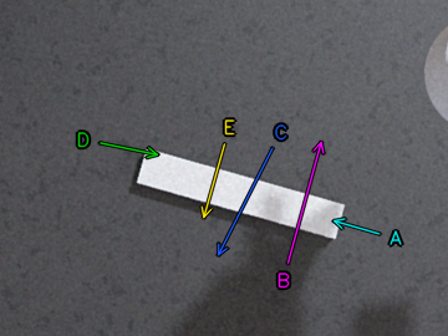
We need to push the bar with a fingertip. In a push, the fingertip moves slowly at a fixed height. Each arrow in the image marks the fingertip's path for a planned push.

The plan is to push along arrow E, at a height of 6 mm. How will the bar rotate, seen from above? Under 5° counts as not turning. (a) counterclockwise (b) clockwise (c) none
a
